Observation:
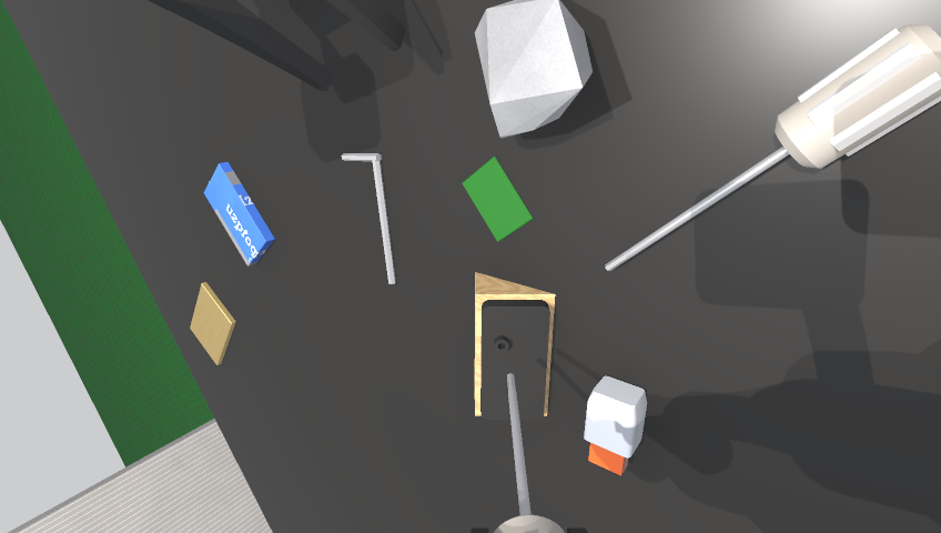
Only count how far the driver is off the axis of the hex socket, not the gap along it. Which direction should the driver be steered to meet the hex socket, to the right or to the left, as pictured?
It should be steered to the left.
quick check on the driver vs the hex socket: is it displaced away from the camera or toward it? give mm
toward the camera, 2 mm
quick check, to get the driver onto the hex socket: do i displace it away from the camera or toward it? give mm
away from the camera, 2 mm
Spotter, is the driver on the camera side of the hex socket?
Yes
